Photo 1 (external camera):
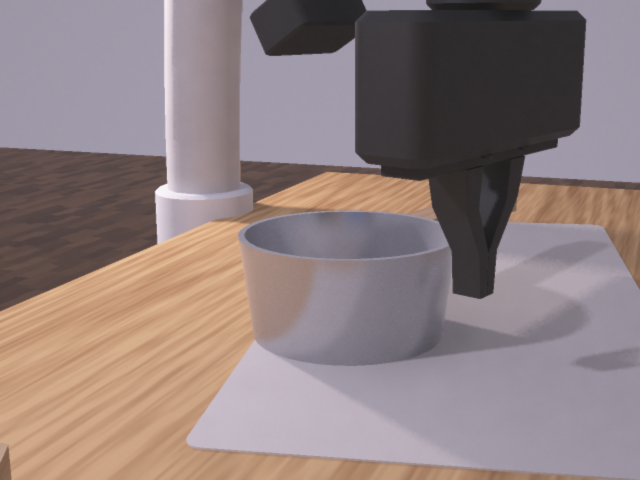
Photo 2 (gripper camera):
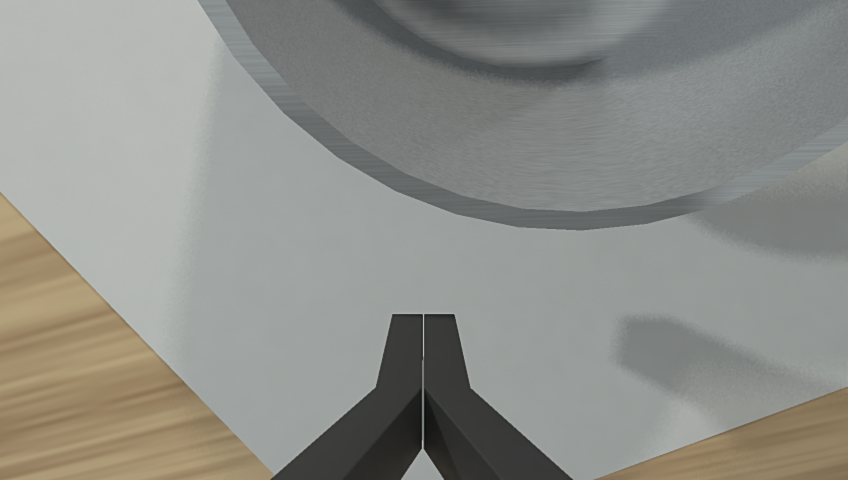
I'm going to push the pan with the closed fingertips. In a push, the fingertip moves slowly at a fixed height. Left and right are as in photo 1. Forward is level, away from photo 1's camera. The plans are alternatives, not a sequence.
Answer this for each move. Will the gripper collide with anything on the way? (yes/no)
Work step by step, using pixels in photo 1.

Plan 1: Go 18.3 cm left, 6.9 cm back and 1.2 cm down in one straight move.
Path of the gripper's tip: [472, 293] to [46, 374]
Height above the table: 4.6 cm to 3.4 cm
Nothing is in the way.
Answer: no

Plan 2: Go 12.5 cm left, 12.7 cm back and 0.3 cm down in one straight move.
Path of the gripper's tip: [472, 293] to [164, 411]
Height above the table: 4.6 cm to 4.3 cm
Nothing is in the way.
Answer: no

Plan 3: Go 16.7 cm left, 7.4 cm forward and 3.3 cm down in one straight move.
Path of the gripper's tip: [472, 293] to [151, 312]
Height above the table: 4.6 cm to 1.3 cm
After 3.3 cm, a finger hits the pan at [407, 256].
Answer: yes

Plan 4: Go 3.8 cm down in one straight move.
Path of the gripper's tip: [472, 293] to [470, 369]
Height above the table: 4.6 cm to 0.8 cm
Nothing is in the way.
Answer: no
